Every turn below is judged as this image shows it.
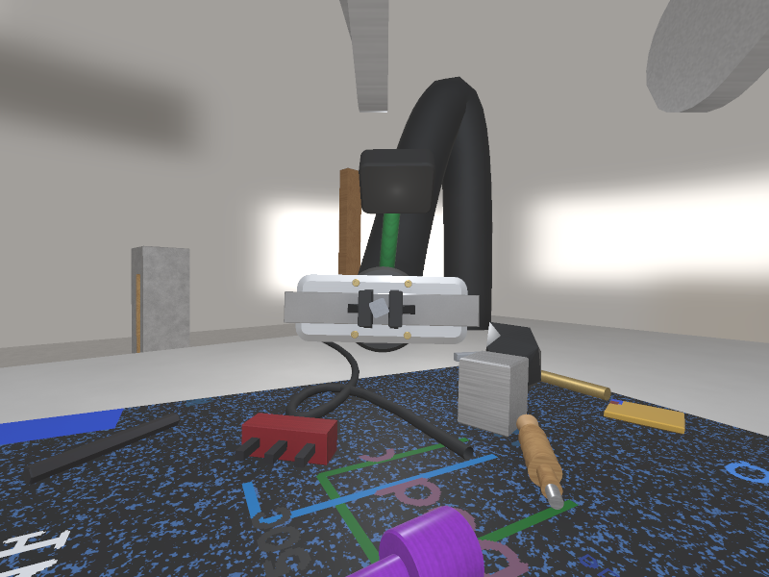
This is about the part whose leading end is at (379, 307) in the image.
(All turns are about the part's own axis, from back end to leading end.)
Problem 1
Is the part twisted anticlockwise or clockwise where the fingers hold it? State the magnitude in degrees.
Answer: 24 degrees anticlockwise
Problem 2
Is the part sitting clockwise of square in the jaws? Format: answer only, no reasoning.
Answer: No
